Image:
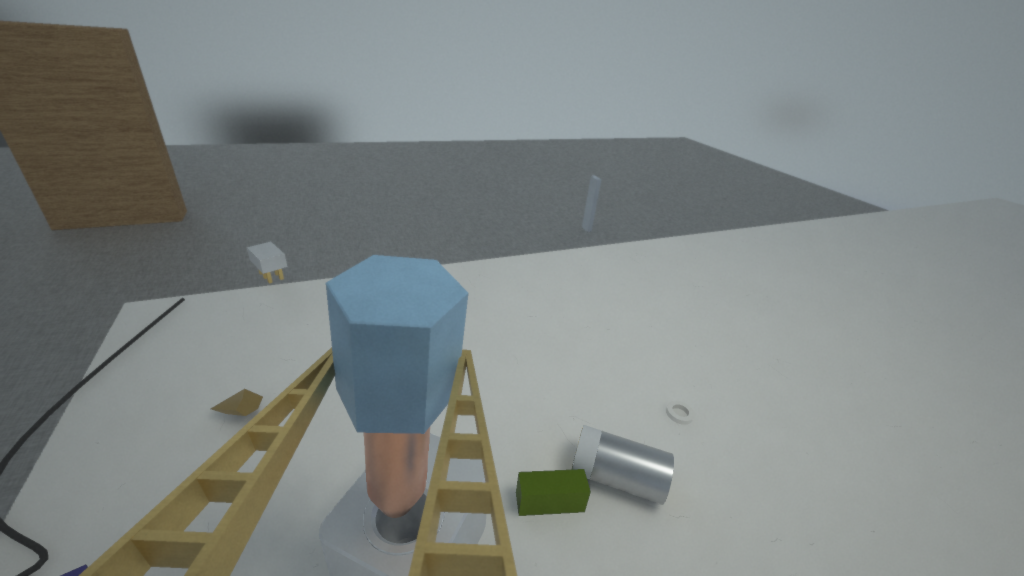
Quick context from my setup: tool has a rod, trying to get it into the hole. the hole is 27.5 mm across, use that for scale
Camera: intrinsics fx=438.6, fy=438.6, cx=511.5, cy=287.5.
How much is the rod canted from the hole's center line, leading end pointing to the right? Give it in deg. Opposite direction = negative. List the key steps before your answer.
Leading end at [396, 502]
50 mm back along its center line: [397, 433]
If it were straight, that would be at [390, 430]
The difference has a component of 7.2 px to the right
At about 2.53 px/mm, that's 7.2 / 2.53 = 2.8 mm
Its upper end leans asin(2.8 / 50) = 3° that way, so its leading end points to the left
=> -3
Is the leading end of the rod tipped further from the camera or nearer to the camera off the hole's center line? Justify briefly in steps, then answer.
If it were straight, the rod would be seen about 33° from end-on
It's seen about 31° from end-on
Its upper end leans 33 - 31 = 2° nearer to the camera, so its leading end points further from the camera
=> further
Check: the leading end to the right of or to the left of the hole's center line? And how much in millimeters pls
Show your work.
Leading end at [396, 502], hole at [404, 512]
Gap along the axis ≈ 9.5 mm
Pushed straight in, it lands at [397, 513]
Its miss has a component of 6.7 px to the left
Scale that way ≈ 2.16 px/mm
Offset = 6.7 / 2.16 = 3.1 mm
=> 3.1 mm left
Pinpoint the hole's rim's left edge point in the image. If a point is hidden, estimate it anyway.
[375, 519]
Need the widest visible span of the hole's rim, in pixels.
61
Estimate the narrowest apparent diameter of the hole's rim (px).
51
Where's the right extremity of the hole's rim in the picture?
[432, 506]
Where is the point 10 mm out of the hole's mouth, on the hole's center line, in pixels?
[403, 500]
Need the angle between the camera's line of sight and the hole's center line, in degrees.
32
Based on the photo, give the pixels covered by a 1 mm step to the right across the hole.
2.2
